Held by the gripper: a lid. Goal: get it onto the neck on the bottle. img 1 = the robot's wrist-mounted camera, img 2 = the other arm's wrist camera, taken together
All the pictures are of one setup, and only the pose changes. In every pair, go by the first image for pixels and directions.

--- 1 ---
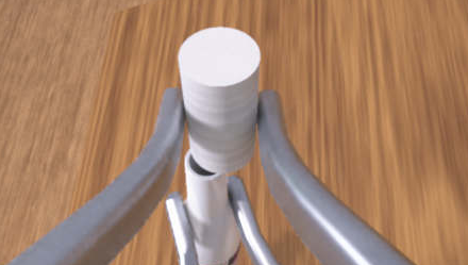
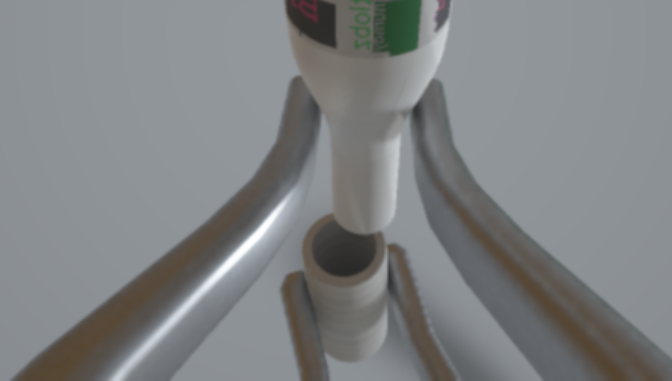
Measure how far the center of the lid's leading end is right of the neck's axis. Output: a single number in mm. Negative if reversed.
4

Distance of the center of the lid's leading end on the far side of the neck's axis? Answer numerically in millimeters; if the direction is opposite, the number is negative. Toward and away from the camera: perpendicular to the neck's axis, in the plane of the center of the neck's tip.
-1

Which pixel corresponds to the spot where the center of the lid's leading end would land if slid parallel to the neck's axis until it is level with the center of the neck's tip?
(222, 164)

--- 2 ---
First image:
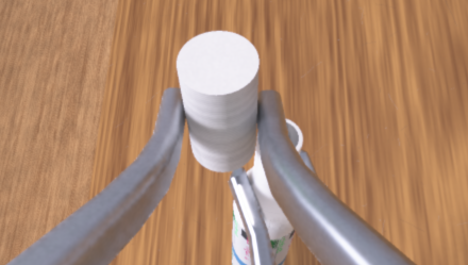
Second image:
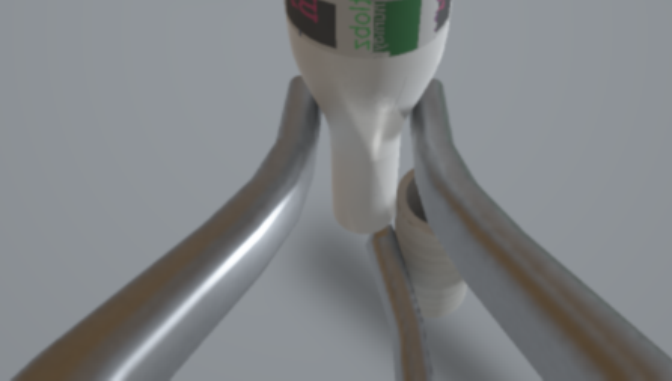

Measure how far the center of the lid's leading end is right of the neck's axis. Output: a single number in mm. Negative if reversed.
-14

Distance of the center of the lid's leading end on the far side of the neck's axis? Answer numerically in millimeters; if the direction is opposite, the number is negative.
-4

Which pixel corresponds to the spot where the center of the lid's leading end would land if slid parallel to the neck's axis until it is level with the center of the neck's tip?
(223, 143)

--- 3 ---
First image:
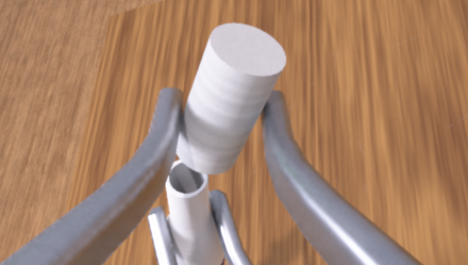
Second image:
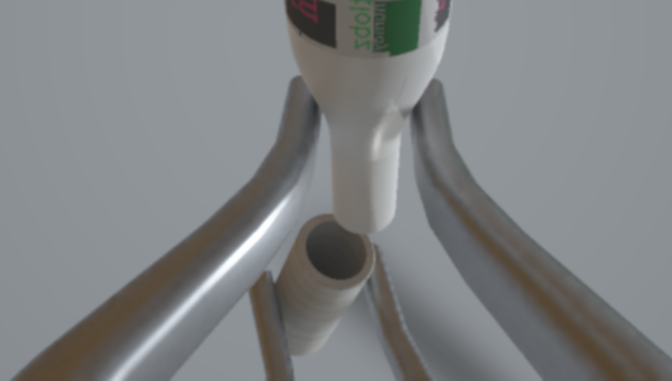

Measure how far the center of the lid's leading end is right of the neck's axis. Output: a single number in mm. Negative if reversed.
5

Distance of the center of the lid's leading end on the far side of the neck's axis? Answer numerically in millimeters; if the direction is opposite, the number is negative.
0

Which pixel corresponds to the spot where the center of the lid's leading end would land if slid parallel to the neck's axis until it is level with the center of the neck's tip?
(206, 174)

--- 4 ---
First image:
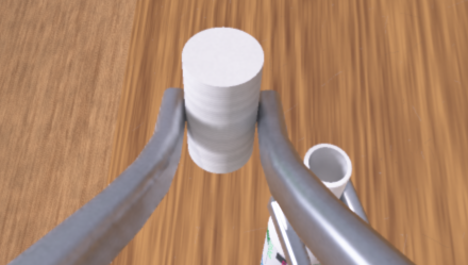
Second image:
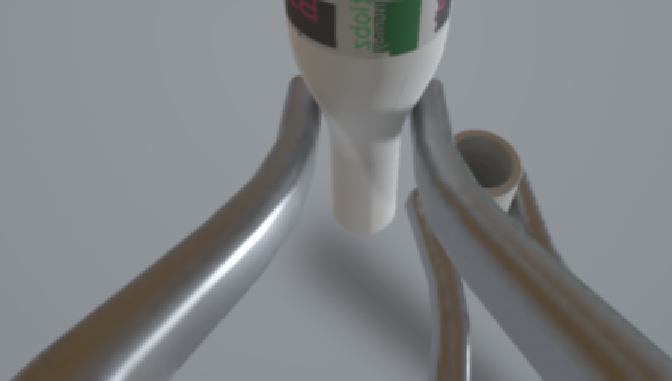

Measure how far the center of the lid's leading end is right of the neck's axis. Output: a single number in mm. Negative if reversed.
-26

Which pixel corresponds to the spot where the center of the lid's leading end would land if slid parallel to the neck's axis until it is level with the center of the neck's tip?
(220, 148)

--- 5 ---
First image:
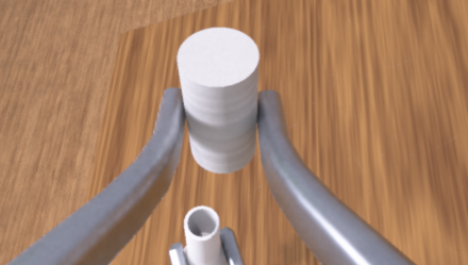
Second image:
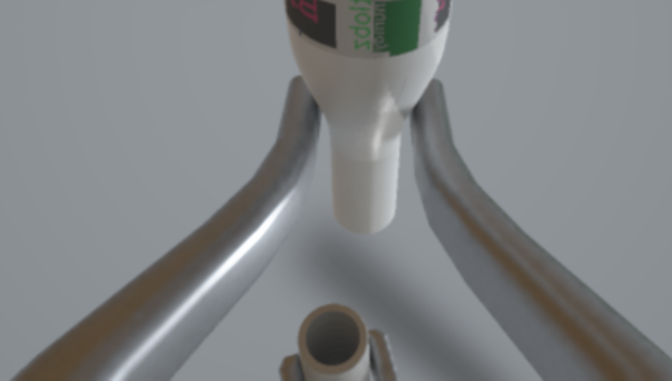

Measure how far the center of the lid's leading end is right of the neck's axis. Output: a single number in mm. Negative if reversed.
7

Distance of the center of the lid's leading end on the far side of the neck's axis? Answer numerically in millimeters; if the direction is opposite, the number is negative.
-1

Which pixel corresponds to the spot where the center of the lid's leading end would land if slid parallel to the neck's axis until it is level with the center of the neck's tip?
(223, 223)

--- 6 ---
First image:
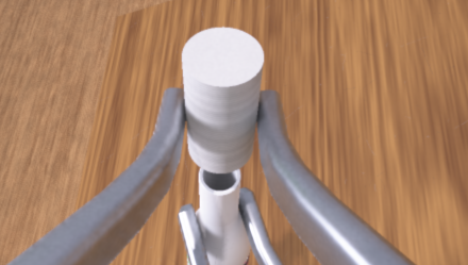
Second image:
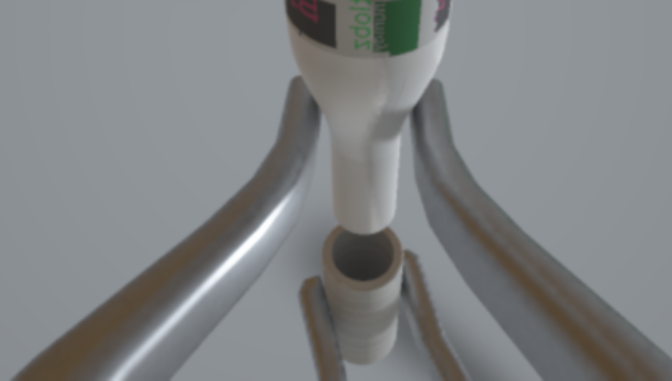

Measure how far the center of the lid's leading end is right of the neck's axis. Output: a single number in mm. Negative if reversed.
0

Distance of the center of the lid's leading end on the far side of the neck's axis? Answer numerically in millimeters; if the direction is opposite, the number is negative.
0

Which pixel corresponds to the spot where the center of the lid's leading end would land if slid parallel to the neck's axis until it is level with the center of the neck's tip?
(219, 175)
